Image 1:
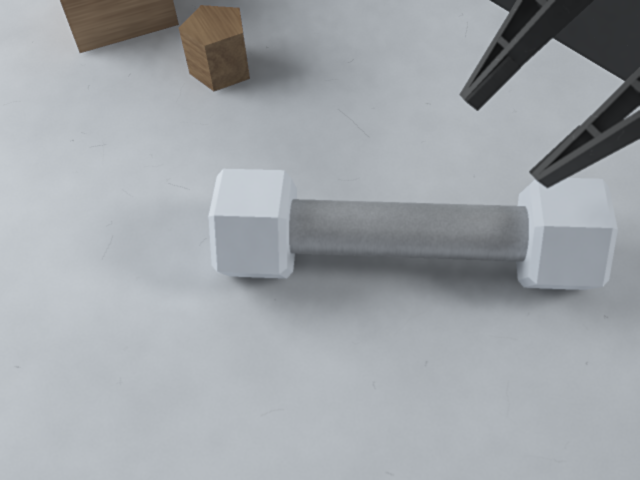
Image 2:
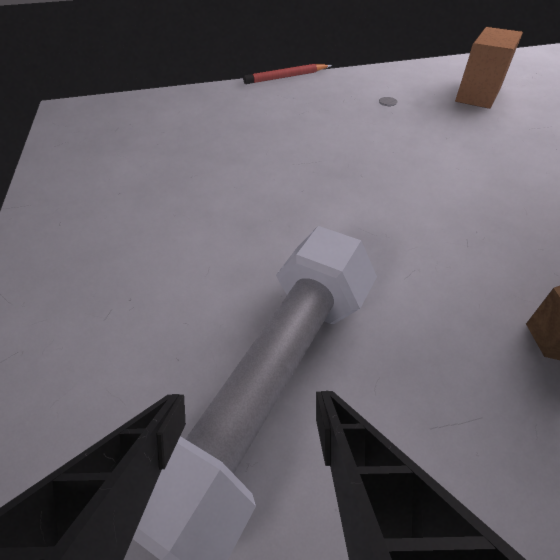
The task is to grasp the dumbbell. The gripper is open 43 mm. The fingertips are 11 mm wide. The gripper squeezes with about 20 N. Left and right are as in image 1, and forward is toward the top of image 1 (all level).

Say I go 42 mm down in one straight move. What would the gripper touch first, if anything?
The dumbbell
